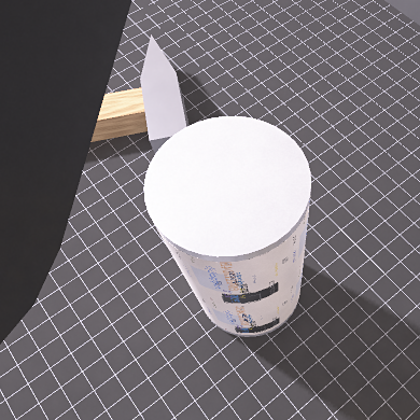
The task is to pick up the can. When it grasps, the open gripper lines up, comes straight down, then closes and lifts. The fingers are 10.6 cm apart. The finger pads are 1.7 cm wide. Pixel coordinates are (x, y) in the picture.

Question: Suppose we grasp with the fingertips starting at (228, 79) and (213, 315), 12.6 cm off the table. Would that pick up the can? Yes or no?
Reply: No
